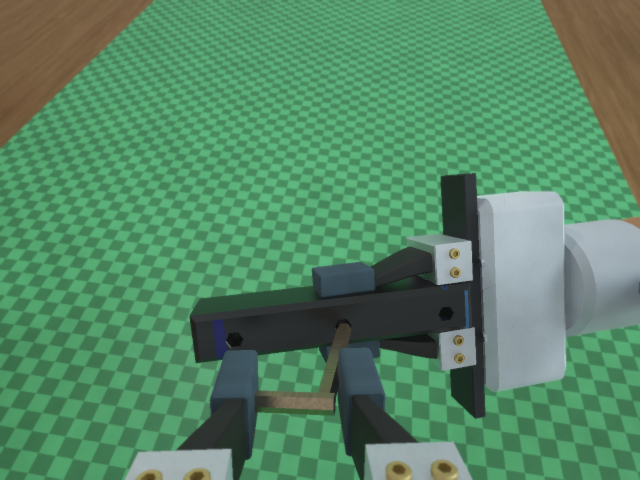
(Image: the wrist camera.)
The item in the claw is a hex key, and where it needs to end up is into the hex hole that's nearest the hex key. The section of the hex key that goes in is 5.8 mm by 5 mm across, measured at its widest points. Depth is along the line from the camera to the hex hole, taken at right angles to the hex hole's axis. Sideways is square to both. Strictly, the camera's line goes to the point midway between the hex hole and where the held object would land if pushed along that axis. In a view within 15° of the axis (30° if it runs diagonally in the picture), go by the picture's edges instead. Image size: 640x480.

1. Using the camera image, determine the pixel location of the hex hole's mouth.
(343, 327)
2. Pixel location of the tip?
(344, 329)
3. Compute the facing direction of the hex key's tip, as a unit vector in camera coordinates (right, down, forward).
[0.16, -0.17, 0.97]
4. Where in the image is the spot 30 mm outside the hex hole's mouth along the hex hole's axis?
(358, 355)
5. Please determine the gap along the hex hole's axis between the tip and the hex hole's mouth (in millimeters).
3
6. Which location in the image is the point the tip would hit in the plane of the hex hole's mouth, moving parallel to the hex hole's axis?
(343, 326)
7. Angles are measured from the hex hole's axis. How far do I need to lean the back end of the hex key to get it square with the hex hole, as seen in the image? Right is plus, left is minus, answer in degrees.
15°
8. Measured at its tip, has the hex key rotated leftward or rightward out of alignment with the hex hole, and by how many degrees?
Rightward, 15°
